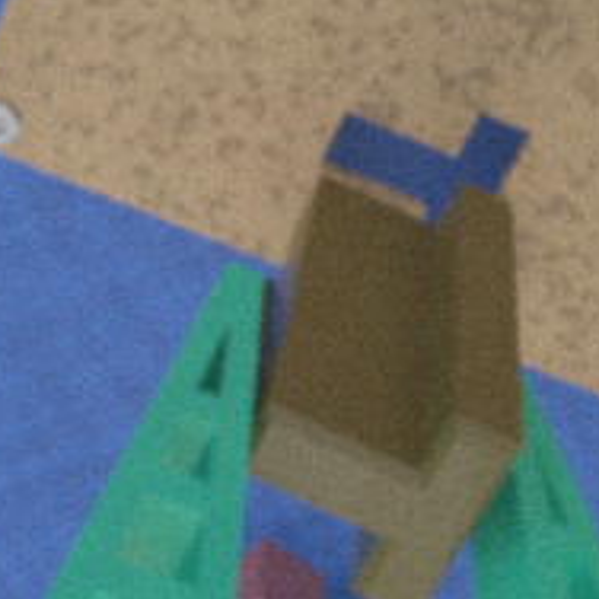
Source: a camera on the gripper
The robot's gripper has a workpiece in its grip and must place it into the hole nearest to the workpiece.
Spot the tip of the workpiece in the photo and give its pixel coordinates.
(390, 233)
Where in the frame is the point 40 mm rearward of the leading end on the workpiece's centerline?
(365, 438)
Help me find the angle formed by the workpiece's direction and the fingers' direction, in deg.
6°
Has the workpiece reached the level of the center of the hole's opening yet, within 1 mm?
No
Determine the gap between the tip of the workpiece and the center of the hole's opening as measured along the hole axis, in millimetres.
7.0 mm
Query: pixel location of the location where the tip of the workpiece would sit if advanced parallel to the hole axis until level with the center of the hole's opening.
(390, 204)
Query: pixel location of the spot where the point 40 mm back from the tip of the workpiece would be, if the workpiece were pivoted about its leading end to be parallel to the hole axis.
(393, 448)
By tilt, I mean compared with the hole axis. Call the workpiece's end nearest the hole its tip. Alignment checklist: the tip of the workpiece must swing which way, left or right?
left
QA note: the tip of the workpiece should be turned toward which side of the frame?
Left
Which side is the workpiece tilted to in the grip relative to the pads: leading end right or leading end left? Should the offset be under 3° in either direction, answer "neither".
Right
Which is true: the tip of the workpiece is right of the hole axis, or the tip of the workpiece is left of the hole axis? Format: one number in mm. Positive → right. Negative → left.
-3.3
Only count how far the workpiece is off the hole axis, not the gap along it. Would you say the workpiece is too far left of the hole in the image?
Yes
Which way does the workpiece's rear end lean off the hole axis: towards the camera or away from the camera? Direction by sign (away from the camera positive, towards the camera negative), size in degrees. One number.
-2
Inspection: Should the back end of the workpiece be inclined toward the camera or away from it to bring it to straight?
The back end should be inclined 2° away from the camera.
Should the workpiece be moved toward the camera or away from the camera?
toward the camera
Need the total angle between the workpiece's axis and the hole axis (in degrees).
5°
